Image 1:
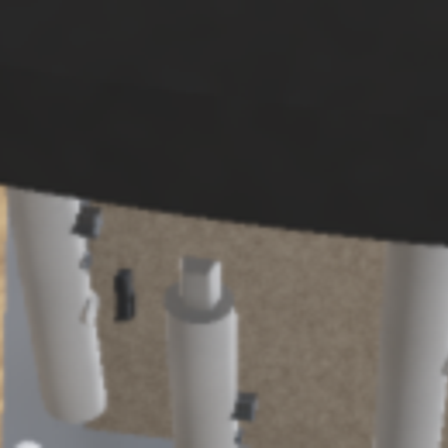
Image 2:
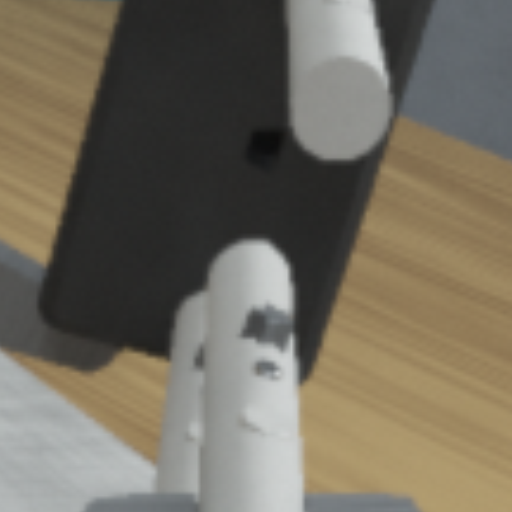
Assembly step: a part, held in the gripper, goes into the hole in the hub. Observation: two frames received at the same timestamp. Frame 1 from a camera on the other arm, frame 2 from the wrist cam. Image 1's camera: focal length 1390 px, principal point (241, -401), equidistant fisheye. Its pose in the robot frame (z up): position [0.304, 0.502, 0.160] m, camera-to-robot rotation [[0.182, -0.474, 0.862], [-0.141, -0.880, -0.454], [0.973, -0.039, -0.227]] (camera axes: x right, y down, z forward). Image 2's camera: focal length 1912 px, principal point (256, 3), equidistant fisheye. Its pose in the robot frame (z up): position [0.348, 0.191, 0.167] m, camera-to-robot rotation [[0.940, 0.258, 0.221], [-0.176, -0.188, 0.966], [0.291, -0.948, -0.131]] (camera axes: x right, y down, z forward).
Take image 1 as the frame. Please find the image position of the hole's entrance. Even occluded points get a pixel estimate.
(222, 105)
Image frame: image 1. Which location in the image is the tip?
(197, 265)
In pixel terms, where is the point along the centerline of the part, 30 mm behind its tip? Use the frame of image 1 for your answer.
(204, 412)
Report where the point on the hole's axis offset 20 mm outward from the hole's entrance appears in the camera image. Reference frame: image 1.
(228, 235)
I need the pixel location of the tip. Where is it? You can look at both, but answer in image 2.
(248, 258)
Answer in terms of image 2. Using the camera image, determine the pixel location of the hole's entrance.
(264, 148)
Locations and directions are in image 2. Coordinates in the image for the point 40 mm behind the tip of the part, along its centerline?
(250, 447)
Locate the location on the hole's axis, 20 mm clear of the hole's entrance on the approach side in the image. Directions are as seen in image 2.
(263, 207)
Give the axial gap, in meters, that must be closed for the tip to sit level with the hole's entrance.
0.0255 m
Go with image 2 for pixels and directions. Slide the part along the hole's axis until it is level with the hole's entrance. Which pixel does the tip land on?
(251, 177)
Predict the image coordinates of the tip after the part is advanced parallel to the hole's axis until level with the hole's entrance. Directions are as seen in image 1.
(187, 103)
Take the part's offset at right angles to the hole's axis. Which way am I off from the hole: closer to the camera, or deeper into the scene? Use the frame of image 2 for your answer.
Deeper into the scene.
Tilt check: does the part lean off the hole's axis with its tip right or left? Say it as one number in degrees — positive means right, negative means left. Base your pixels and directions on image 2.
-1
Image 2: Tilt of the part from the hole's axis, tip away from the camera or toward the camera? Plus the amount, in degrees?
toward, 1°
